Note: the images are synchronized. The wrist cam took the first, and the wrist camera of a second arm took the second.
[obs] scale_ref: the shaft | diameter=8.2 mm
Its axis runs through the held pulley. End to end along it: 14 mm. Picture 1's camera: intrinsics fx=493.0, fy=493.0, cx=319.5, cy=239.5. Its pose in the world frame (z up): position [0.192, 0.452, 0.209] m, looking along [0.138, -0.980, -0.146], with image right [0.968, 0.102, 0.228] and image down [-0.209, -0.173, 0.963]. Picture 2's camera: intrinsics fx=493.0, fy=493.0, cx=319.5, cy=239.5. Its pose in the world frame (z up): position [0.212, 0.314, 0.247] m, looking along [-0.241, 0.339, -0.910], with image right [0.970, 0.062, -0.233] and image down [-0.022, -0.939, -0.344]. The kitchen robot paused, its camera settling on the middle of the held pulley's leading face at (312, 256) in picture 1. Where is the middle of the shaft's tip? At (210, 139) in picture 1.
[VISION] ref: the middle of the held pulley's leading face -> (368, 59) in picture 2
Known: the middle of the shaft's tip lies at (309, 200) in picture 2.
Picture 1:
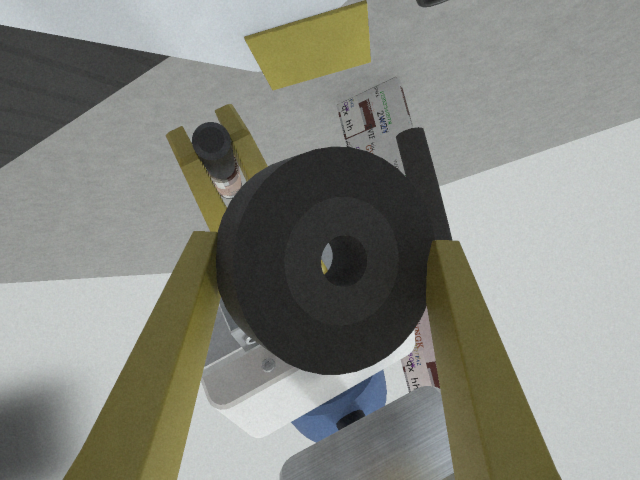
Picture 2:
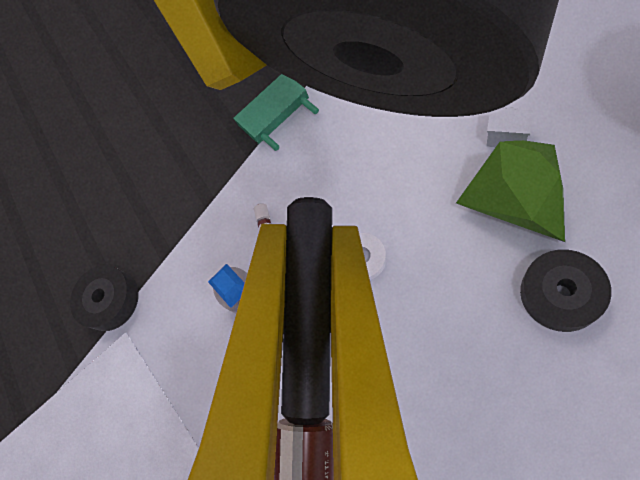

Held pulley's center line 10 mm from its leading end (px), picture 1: (335, 259)
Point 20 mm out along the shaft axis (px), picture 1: (202, 117)
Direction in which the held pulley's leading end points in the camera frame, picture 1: [-0.42, -0.03, 0.91]
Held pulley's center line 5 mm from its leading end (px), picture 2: (379, 20)
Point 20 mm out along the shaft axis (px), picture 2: (312, 97)
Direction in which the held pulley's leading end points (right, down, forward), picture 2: [-0.27, 0.96, -0.02]
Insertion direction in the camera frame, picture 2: [-0.02, 0.99, -0.16]
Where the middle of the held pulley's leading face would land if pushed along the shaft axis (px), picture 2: (368, 139)
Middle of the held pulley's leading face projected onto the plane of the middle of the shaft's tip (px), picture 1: (306, 254)

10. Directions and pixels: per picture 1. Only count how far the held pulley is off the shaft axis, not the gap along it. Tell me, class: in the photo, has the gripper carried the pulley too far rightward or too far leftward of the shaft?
It has carried it too far rightward.

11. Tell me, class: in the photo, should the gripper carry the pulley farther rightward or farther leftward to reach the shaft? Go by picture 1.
It should carry it farther leftward.

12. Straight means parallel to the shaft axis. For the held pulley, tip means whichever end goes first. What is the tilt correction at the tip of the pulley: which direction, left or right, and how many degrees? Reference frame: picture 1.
Right, 17°

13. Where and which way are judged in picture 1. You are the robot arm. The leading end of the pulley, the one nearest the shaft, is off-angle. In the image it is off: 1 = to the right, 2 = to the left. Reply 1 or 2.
2

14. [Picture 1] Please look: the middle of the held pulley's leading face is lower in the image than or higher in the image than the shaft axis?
Lower

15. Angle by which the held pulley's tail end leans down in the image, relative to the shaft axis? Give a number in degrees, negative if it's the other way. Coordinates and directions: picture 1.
1
